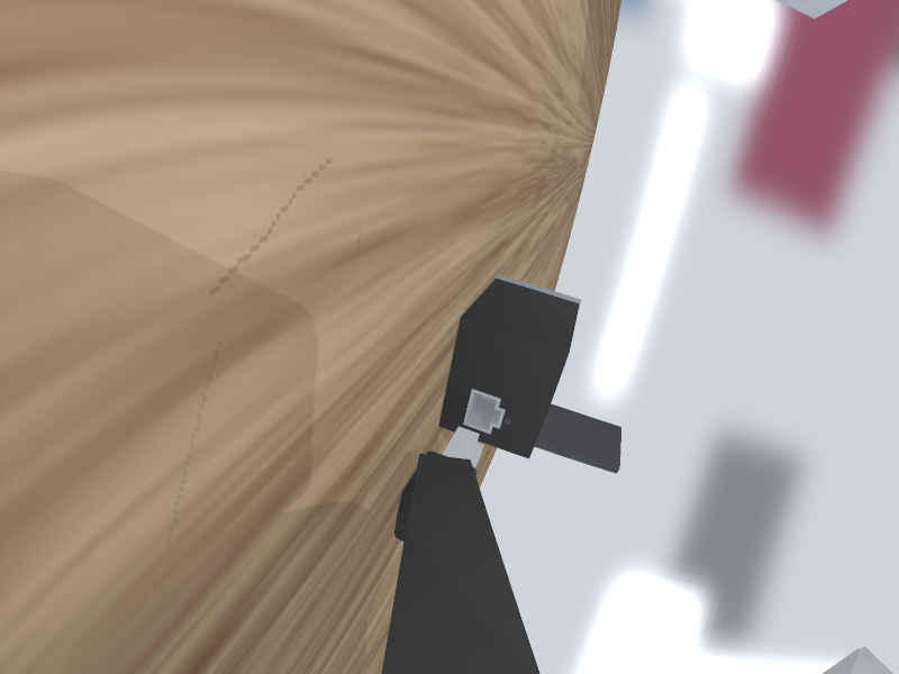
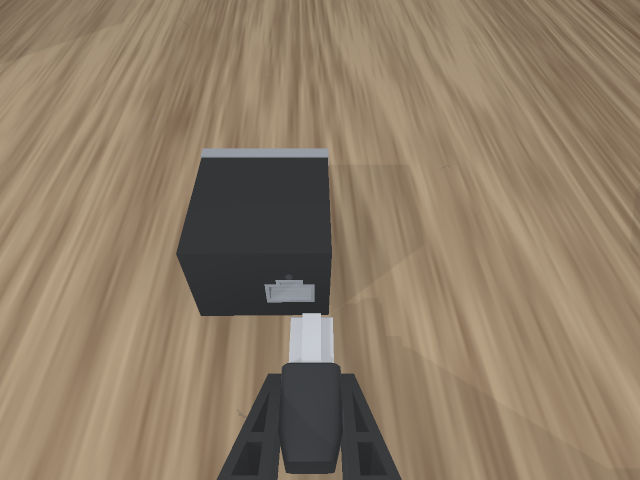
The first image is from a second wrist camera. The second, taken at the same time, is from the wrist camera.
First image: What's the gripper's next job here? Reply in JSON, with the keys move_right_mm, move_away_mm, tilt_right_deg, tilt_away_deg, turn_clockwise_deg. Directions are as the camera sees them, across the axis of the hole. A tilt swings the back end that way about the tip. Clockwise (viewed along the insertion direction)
{"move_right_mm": -0.2, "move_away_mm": -6.4, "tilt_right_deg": 0, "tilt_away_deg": 1, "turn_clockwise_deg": 0}
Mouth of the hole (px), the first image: (481, 412)
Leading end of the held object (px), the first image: (465, 443)
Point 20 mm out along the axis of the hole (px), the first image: (460, 451)
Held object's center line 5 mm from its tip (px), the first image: (460, 453)
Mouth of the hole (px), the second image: (290, 293)
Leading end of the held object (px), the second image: (311, 322)
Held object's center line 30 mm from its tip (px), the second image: (310, 435)
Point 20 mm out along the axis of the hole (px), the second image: (288, 357)
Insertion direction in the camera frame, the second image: [-0.02, -0.76, 0.65]
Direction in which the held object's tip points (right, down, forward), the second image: [-0.01, -0.75, 0.66]
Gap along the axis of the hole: 9.2 mm
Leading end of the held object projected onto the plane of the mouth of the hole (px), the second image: (311, 295)
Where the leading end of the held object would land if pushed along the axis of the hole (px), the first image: (474, 426)
